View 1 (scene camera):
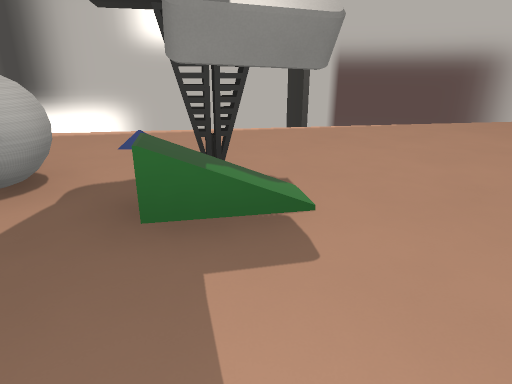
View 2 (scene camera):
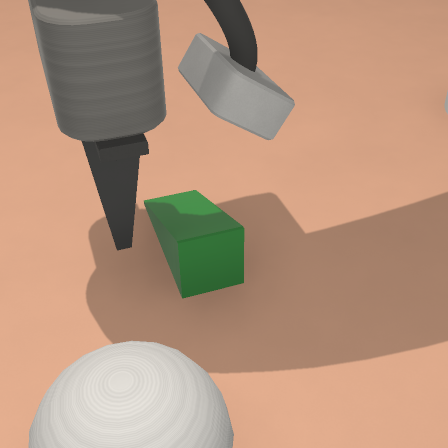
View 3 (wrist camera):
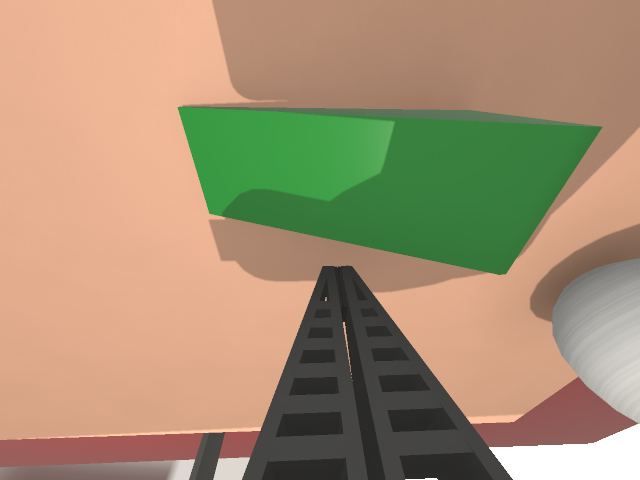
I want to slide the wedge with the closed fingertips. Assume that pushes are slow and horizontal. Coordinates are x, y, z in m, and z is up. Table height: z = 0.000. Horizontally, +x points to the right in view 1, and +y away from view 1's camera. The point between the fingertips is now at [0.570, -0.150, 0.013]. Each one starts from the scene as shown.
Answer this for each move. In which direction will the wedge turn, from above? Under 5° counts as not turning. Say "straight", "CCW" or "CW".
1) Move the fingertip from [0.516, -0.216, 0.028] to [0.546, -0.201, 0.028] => straight
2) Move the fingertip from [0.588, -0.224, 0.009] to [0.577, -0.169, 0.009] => CCW
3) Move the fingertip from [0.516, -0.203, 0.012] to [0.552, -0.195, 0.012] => straight
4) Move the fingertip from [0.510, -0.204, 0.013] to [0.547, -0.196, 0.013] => straight
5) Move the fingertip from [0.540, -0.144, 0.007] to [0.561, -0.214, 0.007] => CCW
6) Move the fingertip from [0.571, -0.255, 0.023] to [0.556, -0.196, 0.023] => CW
